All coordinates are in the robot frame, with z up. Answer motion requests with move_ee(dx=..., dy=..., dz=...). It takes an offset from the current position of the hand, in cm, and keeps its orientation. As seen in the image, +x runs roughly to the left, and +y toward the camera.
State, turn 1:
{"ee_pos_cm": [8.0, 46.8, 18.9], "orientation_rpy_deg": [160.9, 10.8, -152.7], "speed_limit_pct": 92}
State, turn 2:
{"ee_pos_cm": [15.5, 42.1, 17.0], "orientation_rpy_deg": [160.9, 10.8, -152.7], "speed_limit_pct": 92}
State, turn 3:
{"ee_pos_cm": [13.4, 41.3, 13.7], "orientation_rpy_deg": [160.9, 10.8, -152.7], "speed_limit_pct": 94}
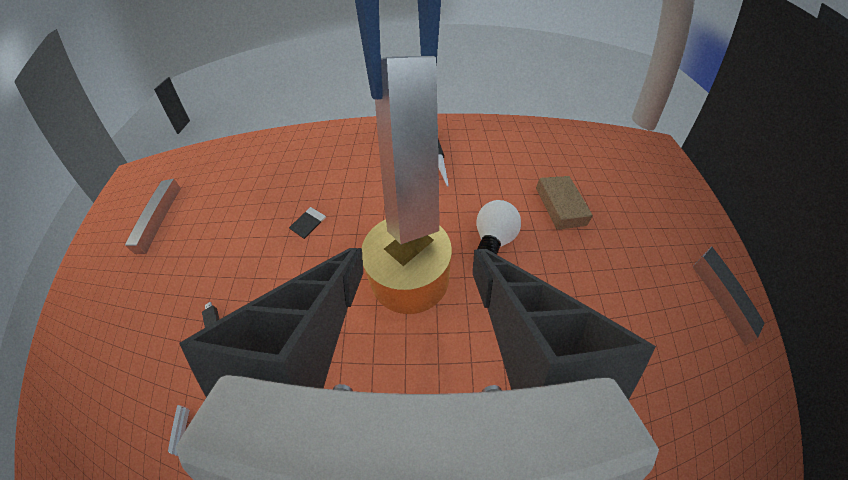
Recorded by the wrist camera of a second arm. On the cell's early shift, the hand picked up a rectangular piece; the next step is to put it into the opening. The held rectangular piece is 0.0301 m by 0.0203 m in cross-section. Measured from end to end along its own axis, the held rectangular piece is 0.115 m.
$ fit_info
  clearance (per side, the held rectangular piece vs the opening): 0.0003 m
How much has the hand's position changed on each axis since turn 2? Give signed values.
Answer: [-2.1, -0.8, -3.3]

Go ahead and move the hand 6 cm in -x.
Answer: move_ee(dx=-6.0, dy=0.0, dz=0.0)

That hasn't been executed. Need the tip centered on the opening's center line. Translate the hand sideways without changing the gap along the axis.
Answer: move_ee(dx=0.4, dy=0.3, dz=0.0)
